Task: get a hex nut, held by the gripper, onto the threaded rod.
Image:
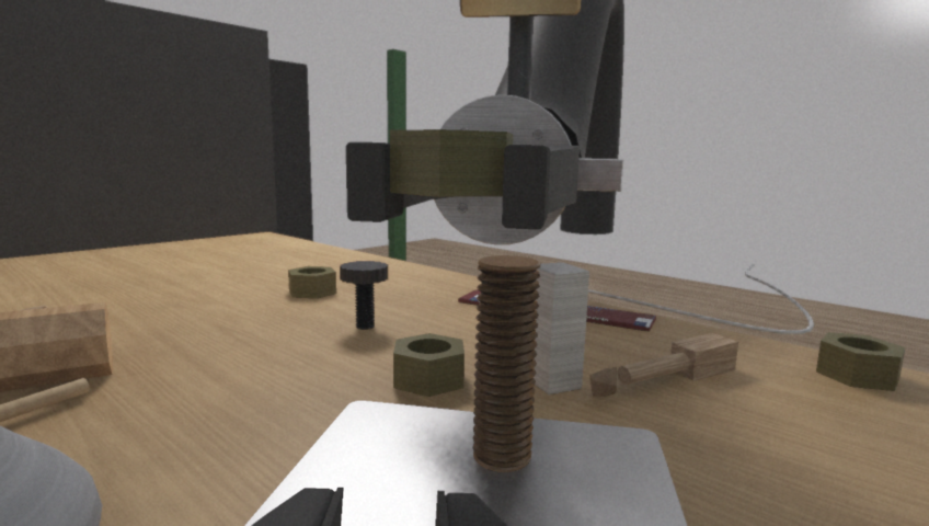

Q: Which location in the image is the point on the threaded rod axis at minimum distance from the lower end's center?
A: (511, 192)
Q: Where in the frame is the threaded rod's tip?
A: (509, 260)
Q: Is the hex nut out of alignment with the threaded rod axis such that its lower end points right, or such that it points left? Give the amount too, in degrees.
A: 0°
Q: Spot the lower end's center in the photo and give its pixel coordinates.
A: (453, 192)
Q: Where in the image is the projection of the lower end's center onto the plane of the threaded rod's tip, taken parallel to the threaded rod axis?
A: (451, 263)
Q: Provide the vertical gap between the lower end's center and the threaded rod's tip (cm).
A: 2.11 cm
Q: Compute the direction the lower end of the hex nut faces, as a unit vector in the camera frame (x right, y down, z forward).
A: [-0.02, 0.98, 0.20]
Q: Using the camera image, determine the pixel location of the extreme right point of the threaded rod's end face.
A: (538, 261)
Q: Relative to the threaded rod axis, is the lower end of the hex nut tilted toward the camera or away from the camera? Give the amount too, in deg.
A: 0°
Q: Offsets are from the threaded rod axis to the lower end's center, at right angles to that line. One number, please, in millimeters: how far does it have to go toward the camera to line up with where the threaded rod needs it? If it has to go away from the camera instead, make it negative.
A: -6.5 mm
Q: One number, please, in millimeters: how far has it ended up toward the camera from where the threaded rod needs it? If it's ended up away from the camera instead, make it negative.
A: +6.5 mm
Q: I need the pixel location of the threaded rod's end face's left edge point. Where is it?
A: (479, 260)
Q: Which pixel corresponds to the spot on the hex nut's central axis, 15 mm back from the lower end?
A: (453, 139)
